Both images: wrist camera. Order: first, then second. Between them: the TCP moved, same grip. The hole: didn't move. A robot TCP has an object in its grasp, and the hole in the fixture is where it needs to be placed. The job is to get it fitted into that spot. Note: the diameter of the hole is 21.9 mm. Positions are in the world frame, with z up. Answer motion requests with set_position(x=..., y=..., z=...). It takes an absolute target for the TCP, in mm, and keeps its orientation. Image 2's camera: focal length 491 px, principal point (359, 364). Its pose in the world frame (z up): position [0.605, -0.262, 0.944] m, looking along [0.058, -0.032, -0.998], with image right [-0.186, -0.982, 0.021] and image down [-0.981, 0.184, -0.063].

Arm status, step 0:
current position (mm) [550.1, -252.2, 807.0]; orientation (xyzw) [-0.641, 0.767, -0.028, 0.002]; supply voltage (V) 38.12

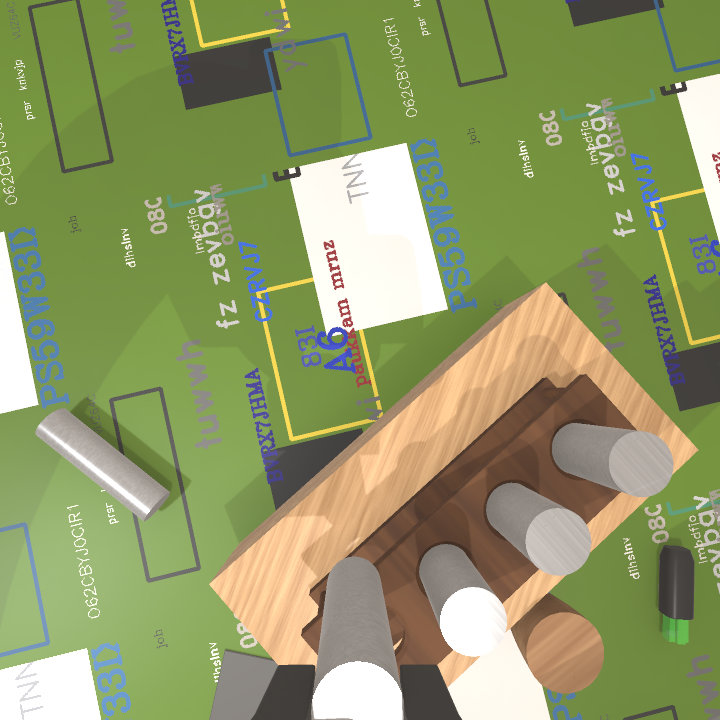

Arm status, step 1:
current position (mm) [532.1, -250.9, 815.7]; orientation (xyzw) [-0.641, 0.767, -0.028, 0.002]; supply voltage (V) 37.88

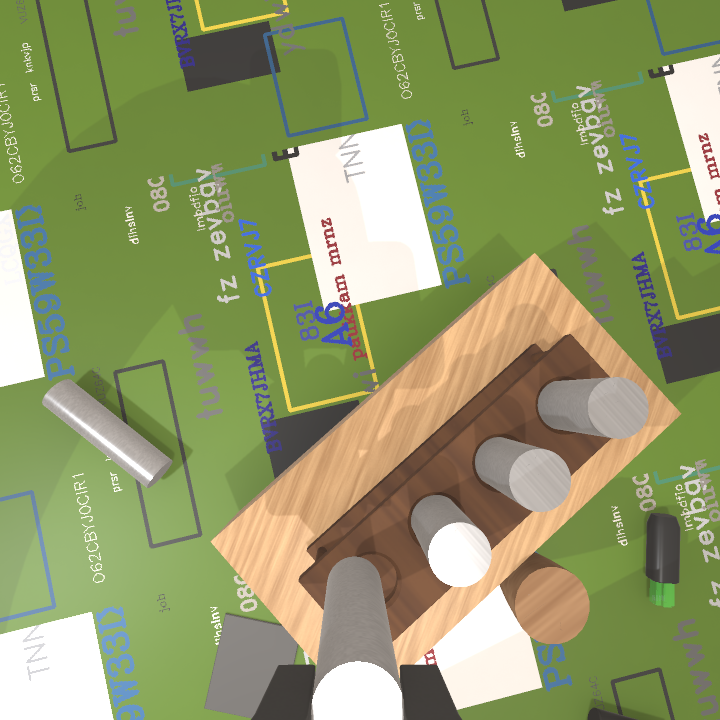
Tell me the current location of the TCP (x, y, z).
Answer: [532.1, -250.9, 815.7]
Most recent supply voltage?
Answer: 37.88 V
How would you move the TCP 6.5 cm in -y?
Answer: set_position(x=532.1, y=-315.9, z=815.7)
